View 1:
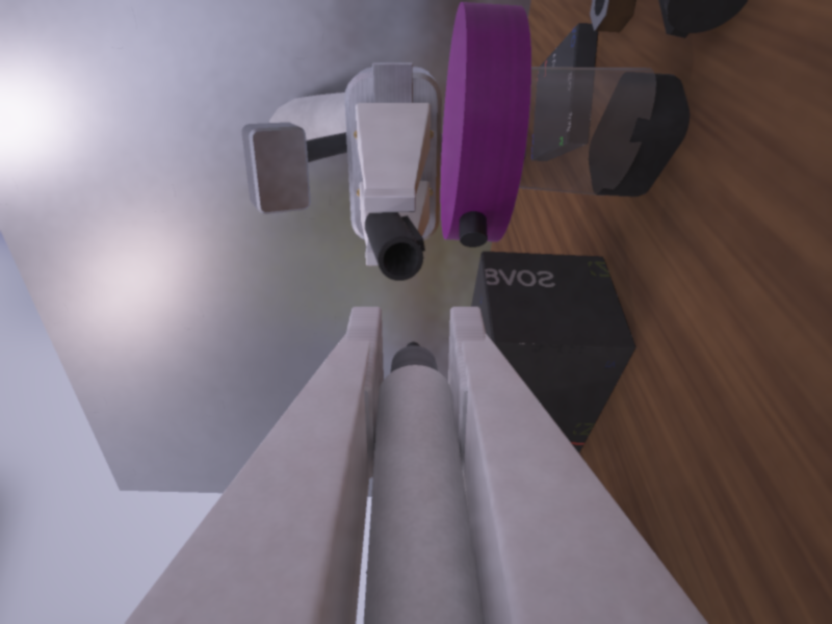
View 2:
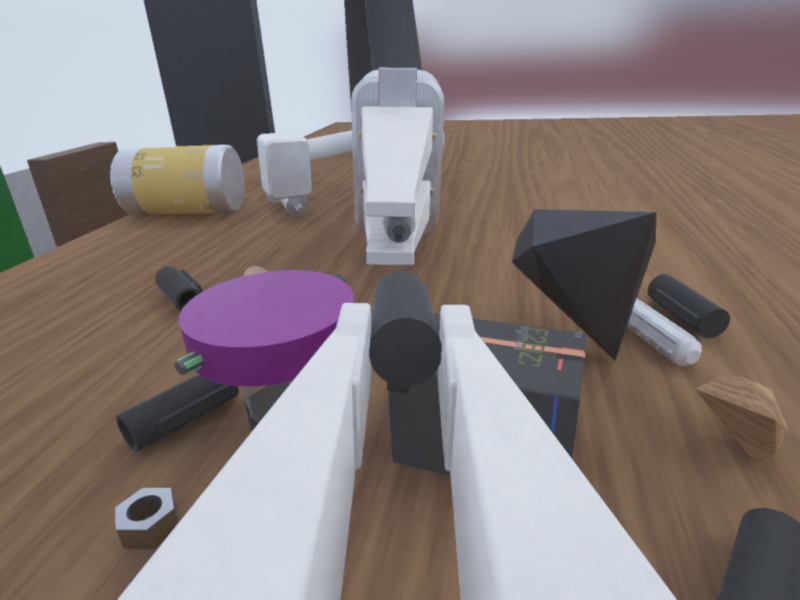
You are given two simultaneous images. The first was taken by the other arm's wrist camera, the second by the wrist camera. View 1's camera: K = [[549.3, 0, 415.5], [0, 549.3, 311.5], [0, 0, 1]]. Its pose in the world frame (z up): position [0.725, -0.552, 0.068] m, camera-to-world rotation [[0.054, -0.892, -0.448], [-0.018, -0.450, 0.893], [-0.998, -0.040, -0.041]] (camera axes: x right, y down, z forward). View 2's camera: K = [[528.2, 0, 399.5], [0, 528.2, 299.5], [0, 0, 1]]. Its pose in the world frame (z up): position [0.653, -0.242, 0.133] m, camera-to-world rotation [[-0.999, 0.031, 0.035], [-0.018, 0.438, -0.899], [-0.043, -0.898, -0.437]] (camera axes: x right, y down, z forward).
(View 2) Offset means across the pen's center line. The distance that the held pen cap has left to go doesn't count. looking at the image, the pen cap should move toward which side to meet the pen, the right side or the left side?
the left side
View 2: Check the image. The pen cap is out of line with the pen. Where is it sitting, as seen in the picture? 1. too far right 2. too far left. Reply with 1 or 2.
1
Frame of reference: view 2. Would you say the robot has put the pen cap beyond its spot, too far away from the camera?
No
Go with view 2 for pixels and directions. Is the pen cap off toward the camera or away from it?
toward
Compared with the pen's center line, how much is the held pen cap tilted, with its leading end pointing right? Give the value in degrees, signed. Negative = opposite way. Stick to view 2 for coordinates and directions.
-2
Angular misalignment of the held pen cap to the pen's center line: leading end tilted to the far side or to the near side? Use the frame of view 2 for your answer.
far side
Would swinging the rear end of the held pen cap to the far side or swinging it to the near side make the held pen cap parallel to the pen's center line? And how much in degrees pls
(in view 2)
10° to the far side
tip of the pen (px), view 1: (413, 347)
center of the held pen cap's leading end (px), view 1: (400, 259)
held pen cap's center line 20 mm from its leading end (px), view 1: (392, 241)
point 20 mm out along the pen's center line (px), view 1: (411, 309)
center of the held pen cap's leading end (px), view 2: (400, 297)
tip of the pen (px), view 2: (398, 237)
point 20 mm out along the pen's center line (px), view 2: (397, 255)
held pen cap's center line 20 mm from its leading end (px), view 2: (402, 318)
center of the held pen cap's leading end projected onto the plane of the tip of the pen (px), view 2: (403, 230)
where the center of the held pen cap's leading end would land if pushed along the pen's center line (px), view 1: (400, 355)
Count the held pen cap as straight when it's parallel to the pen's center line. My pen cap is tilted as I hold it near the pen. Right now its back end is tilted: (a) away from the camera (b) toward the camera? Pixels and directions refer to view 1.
a
